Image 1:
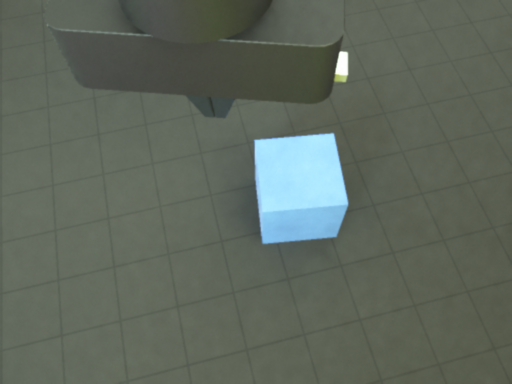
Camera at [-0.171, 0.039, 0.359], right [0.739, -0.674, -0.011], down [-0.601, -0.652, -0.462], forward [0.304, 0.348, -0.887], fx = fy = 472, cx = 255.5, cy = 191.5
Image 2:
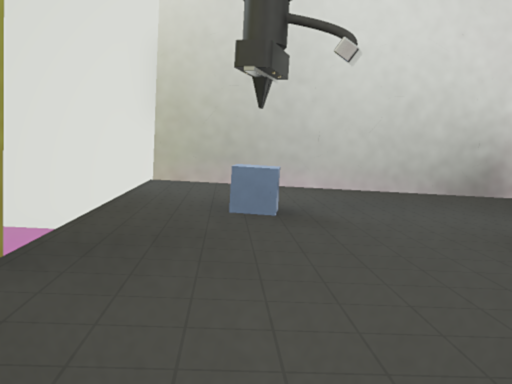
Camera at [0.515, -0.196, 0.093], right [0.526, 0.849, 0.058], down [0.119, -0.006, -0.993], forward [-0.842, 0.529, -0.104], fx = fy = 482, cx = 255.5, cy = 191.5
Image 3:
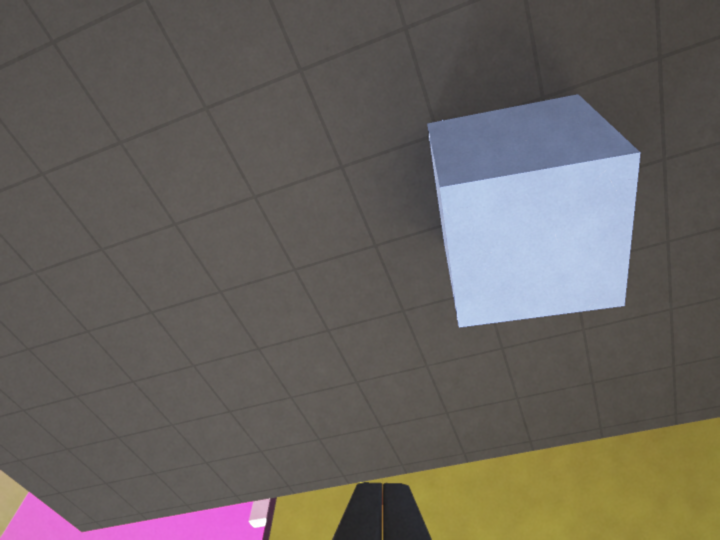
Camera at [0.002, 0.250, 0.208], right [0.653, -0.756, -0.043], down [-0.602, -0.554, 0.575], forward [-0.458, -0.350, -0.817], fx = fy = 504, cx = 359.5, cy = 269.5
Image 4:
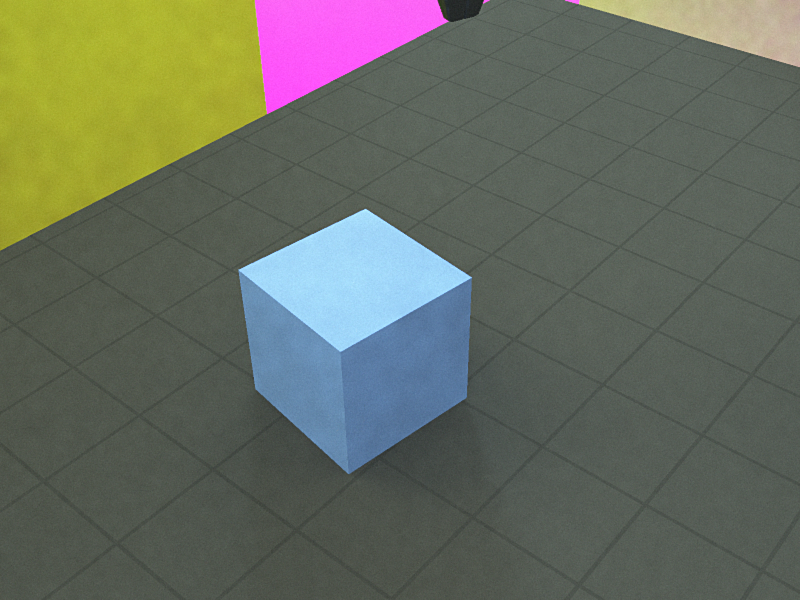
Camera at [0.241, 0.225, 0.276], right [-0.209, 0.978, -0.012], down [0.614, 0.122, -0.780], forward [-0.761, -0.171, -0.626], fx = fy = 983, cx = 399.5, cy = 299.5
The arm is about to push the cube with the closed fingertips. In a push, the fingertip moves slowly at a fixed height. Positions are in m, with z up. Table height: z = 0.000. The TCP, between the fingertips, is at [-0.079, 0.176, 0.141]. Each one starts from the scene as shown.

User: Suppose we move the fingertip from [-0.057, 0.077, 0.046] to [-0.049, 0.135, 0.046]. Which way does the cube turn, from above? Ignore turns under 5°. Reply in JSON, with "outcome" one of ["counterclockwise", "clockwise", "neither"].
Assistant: {"outcome": "clockwise"}

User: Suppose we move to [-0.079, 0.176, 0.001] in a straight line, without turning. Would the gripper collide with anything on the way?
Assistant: Yes.
